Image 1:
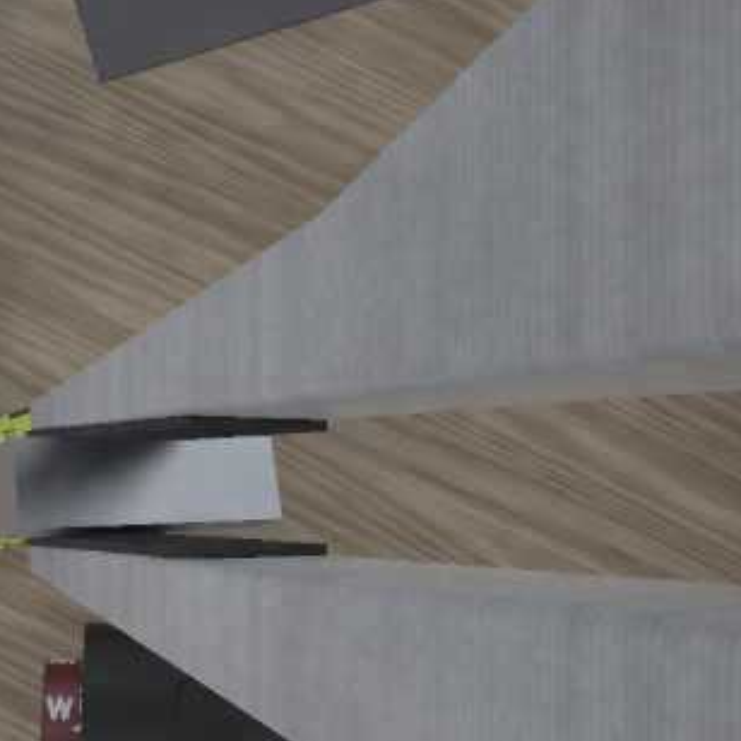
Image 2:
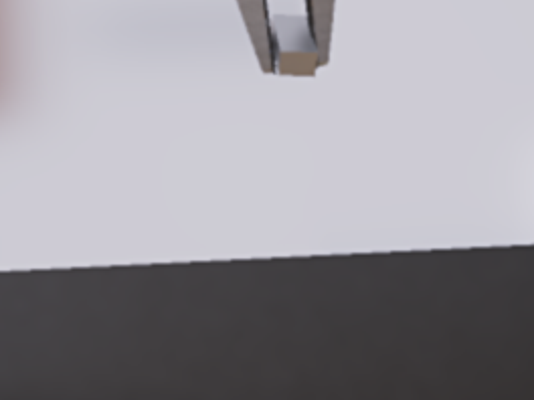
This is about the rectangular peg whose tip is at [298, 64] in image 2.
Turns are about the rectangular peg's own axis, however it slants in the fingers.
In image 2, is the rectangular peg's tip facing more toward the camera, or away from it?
toward
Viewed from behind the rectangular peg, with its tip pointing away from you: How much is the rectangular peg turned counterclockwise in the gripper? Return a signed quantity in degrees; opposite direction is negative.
11.5
